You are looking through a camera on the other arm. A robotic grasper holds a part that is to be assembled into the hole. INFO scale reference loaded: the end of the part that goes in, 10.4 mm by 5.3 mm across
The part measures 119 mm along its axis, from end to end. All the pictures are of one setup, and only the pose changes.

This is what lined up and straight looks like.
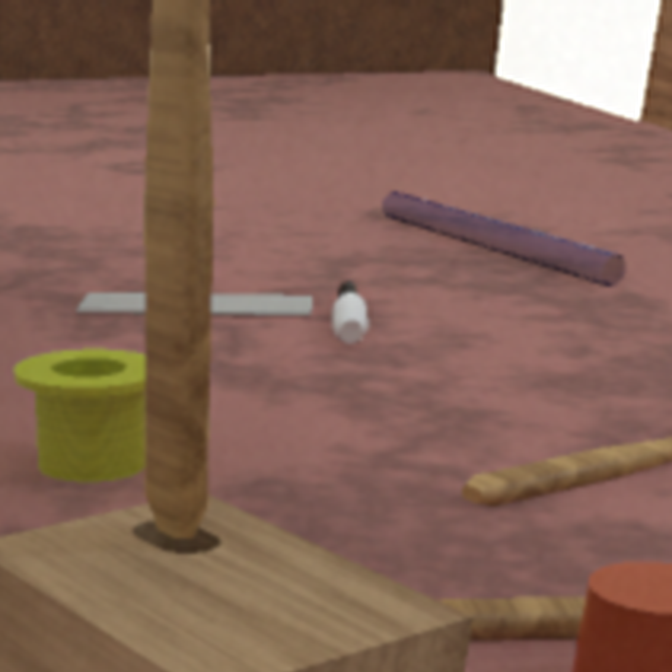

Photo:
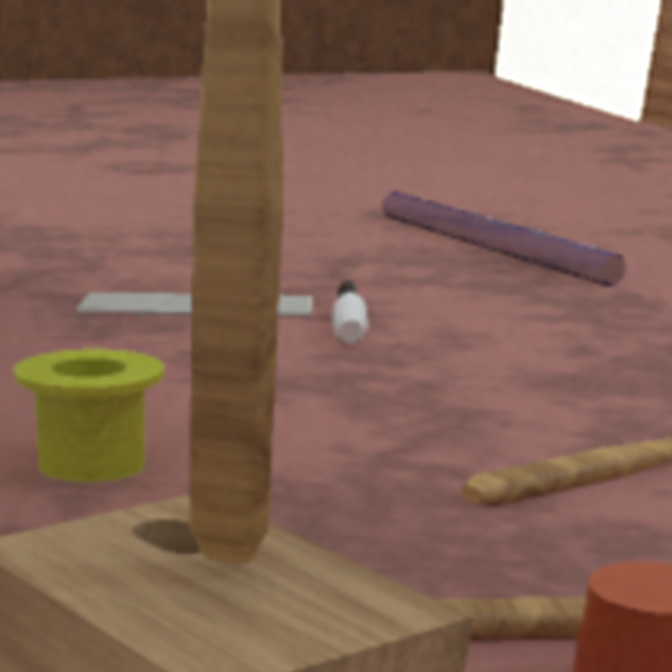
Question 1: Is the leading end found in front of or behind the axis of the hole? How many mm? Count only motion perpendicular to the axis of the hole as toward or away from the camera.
12 mm in front
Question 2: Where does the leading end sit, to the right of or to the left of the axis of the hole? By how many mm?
7 mm right
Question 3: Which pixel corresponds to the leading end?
(227, 557)
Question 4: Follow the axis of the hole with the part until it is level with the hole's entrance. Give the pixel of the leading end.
(227, 570)

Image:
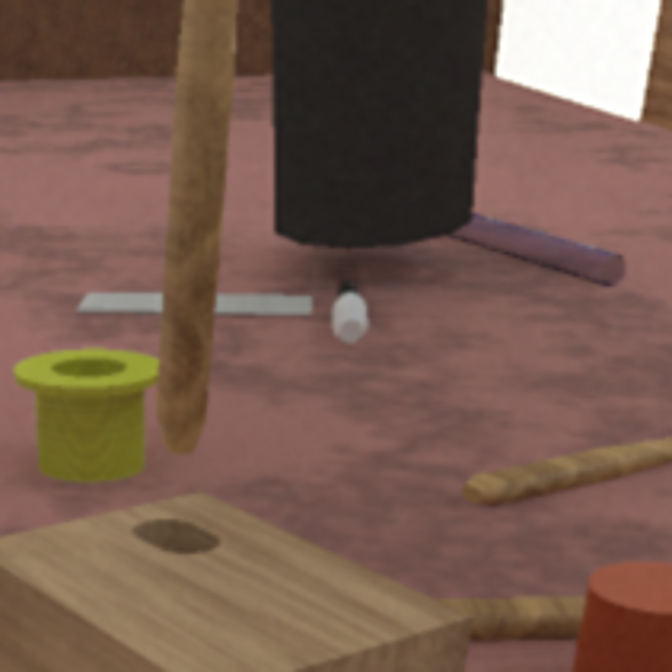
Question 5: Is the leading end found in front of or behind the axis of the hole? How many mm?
0 mm
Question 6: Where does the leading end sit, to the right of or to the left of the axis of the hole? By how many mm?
0 mm
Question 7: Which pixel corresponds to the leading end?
(178, 448)
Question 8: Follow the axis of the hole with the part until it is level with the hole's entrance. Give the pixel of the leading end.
(177, 536)

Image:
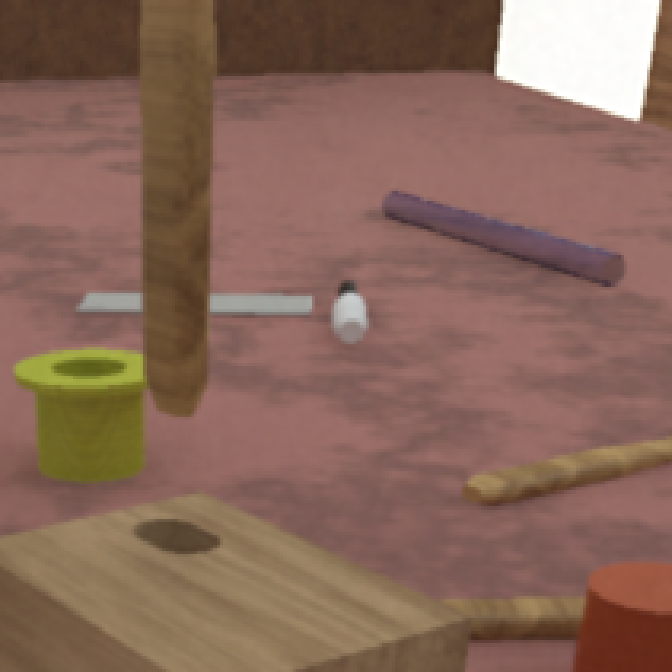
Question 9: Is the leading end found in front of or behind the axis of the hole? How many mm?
0 mm
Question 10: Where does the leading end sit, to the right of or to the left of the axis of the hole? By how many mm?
0 mm
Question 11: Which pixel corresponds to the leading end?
(175, 411)
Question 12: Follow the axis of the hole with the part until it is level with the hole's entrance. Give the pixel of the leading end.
(174, 535)

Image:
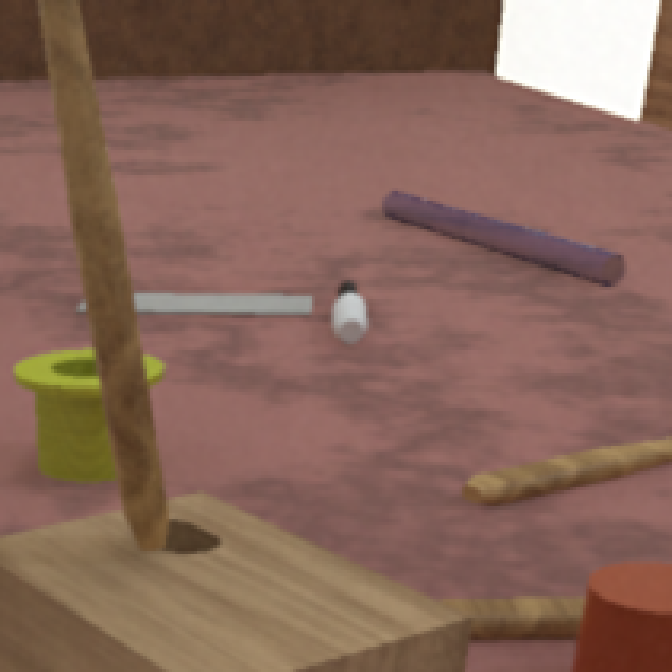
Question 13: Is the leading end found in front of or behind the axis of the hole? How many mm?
4 mm in front
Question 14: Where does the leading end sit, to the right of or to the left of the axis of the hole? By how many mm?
3 mm left
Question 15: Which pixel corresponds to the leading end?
(150, 543)
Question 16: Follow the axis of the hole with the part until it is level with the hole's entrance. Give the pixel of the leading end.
(151, 548)

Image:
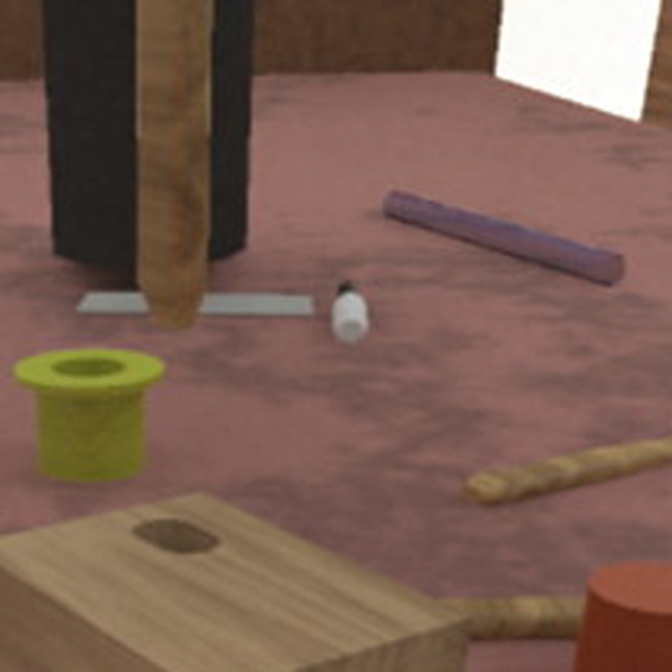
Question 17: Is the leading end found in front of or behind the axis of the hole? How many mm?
1 mm behind
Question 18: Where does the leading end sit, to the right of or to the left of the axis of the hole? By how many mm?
1 mm left
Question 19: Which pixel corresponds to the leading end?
(172, 324)
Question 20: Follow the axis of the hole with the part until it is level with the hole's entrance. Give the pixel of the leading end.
(171, 533)

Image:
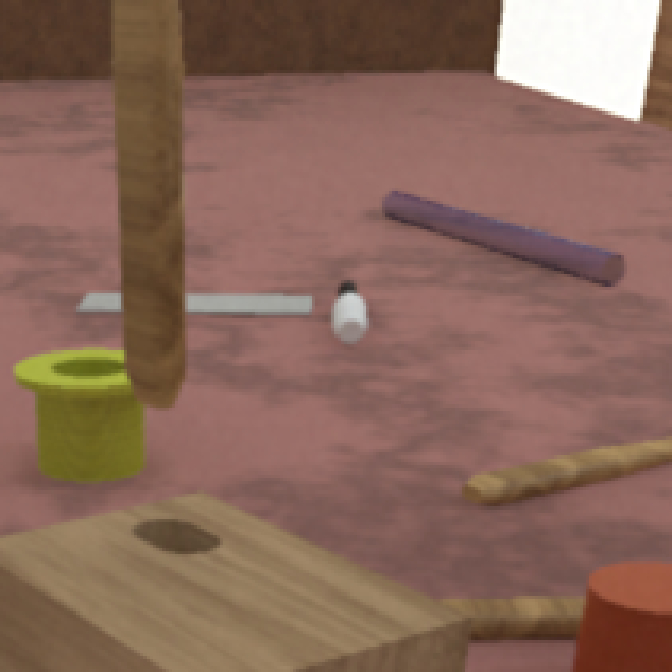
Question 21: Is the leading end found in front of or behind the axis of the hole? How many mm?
15 mm behind
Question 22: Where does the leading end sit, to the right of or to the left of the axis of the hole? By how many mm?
3 mm left
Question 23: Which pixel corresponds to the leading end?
(155, 403)
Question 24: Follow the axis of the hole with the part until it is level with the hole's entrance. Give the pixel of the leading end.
(155, 499)

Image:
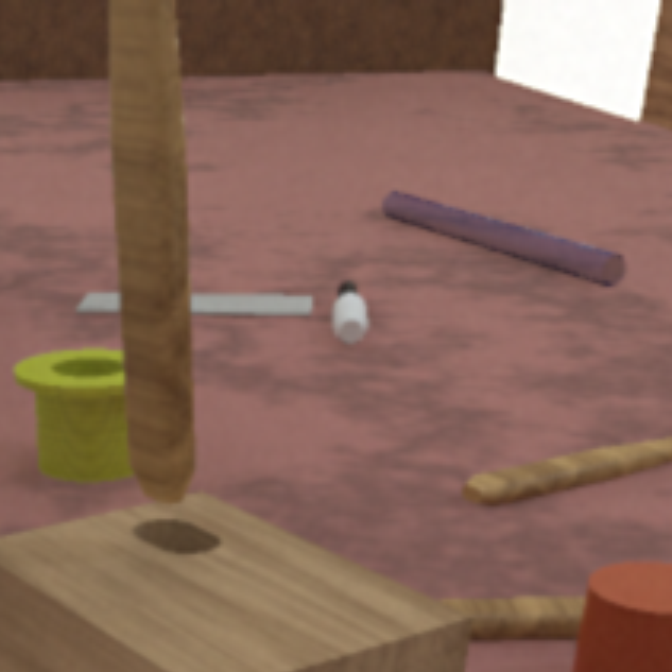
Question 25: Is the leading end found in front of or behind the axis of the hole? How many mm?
4 mm in front
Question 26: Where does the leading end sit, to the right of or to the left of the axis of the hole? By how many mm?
2 mm left
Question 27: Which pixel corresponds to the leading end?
(163, 496)
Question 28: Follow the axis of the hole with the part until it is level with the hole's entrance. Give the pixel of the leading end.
(163, 545)
